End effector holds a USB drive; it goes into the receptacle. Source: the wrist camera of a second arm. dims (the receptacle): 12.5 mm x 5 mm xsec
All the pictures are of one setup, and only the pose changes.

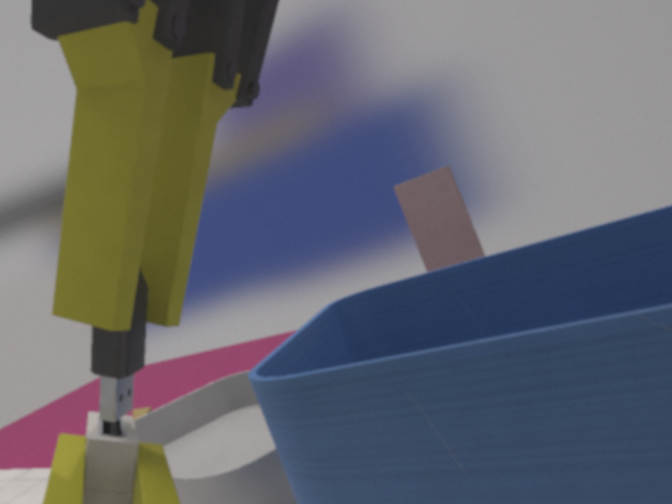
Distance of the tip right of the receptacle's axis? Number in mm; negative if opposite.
+1
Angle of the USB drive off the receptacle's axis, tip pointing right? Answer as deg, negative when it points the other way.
+3
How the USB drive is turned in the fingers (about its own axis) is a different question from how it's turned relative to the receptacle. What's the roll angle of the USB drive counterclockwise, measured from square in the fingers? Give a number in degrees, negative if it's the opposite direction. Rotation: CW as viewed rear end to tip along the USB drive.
+11
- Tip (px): (116, 414)
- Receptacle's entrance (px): (111, 426)

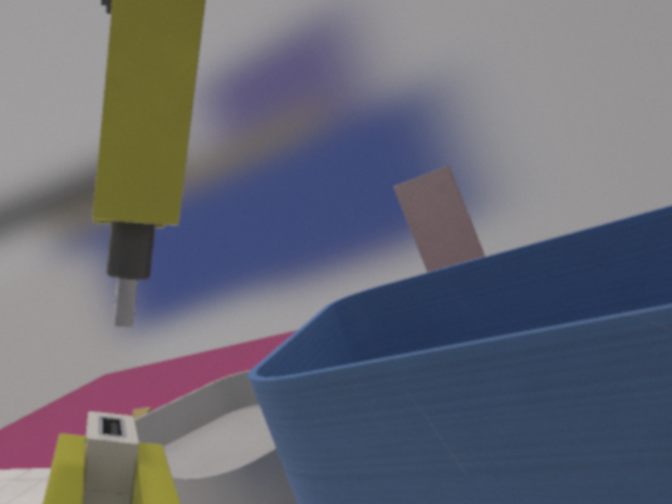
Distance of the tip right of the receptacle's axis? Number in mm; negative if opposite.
0
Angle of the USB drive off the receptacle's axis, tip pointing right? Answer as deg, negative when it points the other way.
0
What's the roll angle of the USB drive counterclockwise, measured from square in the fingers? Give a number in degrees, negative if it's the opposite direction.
0
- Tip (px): (122, 323)
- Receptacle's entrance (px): (111, 426)

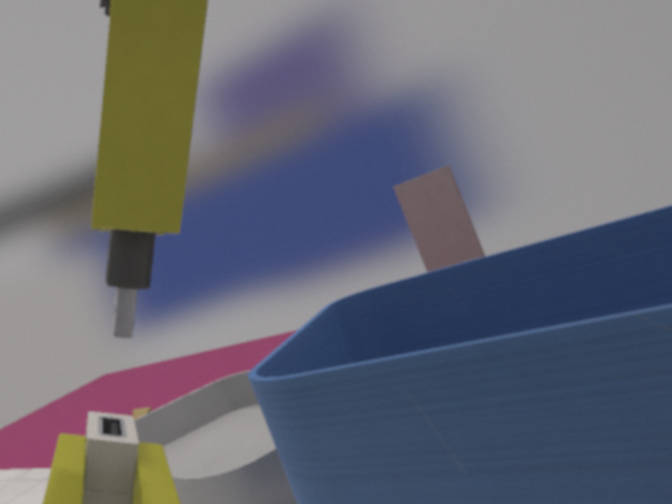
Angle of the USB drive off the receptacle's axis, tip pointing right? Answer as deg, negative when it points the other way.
0
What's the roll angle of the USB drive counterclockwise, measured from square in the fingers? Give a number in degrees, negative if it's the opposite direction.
0
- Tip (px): (121, 333)
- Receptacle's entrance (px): (111, 426)

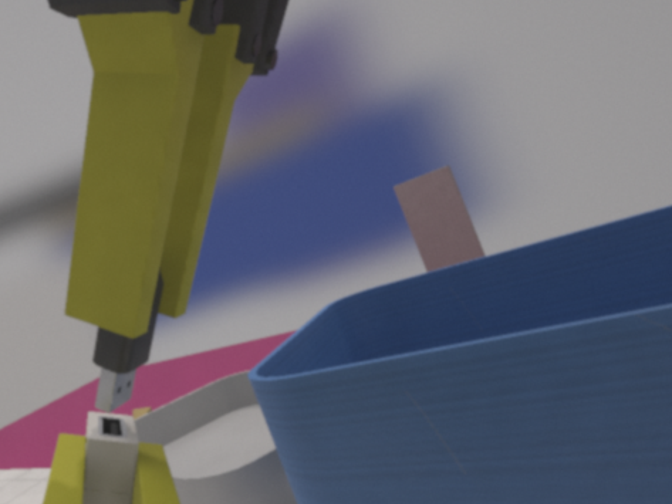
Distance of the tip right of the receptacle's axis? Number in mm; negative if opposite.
0
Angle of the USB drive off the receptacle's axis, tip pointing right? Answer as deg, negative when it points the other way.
-4
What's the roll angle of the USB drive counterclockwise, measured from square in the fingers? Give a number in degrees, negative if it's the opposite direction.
0
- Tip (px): (113, 403)
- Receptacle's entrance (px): (111, 426)

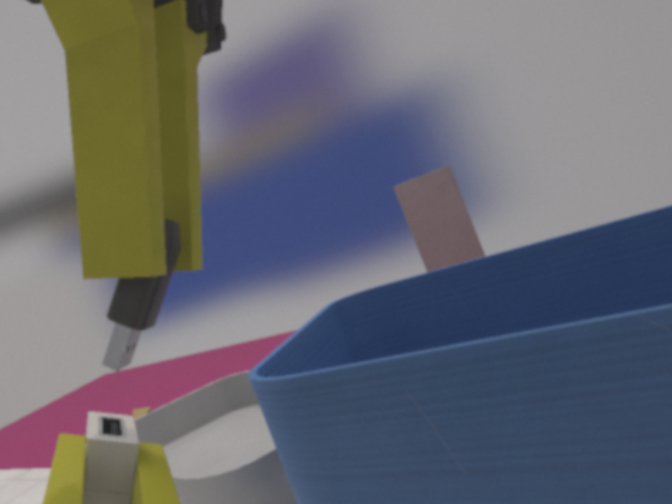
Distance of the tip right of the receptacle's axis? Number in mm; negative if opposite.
0
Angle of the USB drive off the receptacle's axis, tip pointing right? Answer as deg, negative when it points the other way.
-12
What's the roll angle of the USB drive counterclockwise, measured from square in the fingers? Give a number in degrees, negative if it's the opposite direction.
+9
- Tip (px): (116, 364)
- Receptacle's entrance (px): (111, 426)

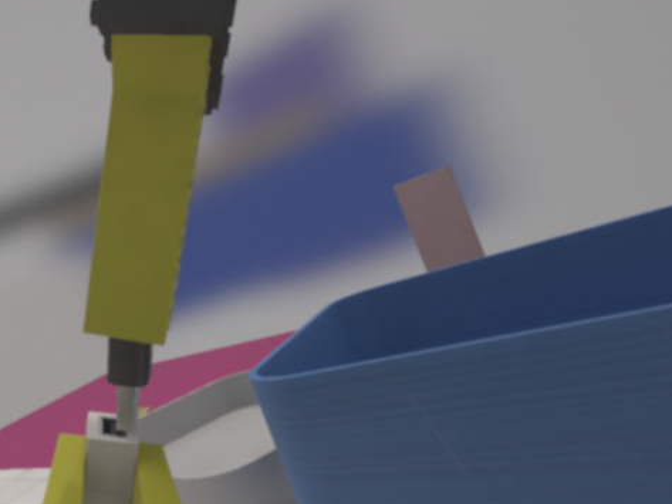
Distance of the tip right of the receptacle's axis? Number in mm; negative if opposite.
+4
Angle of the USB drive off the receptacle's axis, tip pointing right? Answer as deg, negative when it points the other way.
+3
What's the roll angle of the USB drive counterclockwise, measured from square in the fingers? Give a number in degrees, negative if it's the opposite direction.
0
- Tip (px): (127, 423)
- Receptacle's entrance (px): (111, 426)

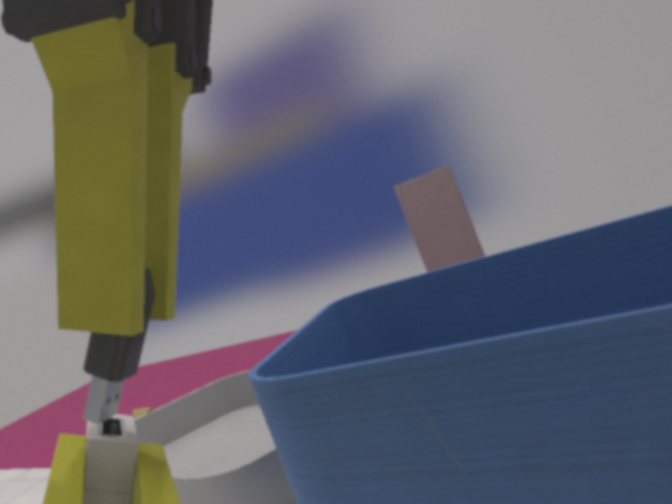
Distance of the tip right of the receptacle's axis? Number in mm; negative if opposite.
-3
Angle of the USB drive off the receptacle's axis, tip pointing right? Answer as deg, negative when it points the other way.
-7
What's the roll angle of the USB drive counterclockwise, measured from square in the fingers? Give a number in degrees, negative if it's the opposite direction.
0
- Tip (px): (100, 416)
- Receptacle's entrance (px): (111, 426)

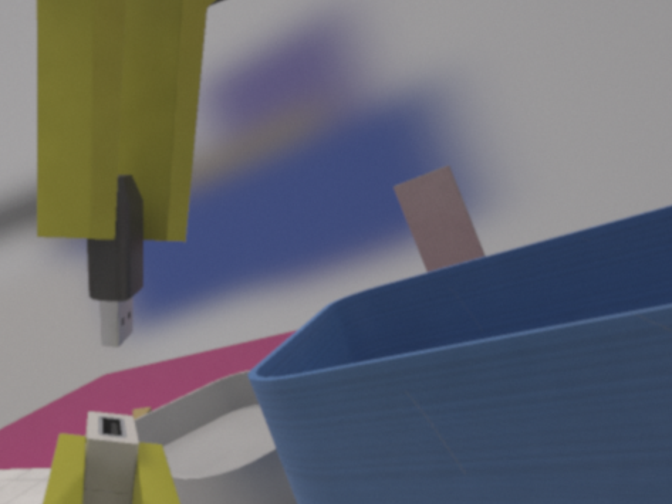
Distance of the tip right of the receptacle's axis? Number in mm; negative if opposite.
-1
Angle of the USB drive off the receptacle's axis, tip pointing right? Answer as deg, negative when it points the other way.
+6
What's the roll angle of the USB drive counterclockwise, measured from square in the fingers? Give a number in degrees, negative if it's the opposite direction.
+27
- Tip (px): (117, 339)
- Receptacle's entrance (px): (111, 426)
